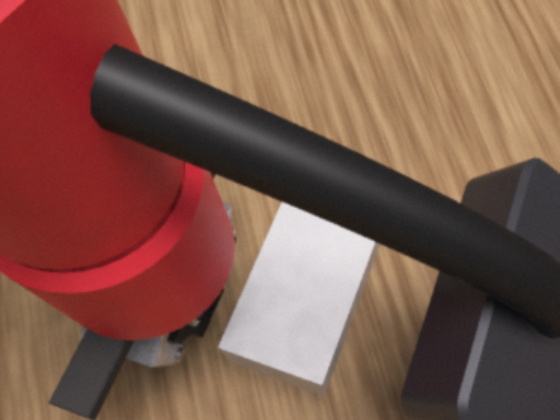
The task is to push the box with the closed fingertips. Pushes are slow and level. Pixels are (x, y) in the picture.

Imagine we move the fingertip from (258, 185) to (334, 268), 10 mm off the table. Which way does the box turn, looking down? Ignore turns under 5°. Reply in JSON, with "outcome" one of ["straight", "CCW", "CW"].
{"outcome": "CW"}
